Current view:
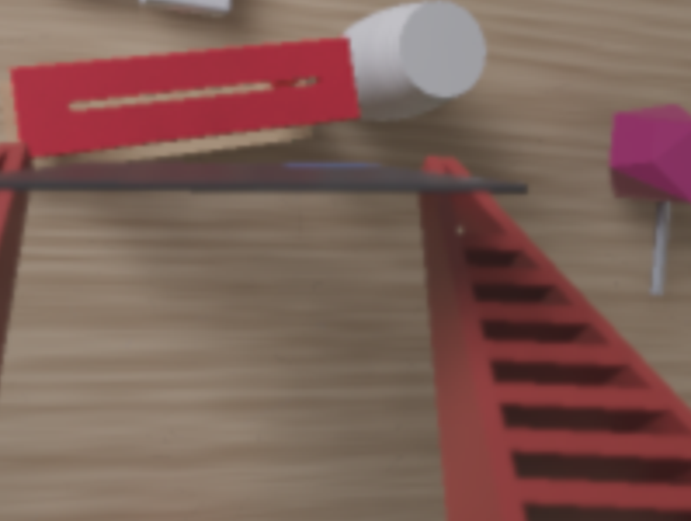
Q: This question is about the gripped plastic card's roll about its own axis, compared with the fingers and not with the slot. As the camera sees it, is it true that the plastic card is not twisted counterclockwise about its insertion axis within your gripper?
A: No
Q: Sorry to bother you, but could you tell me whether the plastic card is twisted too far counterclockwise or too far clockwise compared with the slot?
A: Clockwise
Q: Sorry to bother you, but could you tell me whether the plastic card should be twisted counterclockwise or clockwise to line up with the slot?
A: Counterclockwise
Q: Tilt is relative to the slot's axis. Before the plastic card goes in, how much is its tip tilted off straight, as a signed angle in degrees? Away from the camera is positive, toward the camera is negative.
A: +16°
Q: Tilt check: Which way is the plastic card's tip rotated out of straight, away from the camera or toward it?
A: The tip is rotated 16° away from the camera.
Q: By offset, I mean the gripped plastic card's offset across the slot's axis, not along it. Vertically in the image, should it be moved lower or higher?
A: Higher
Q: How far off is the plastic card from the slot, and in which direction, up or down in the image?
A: 15.7 mm down
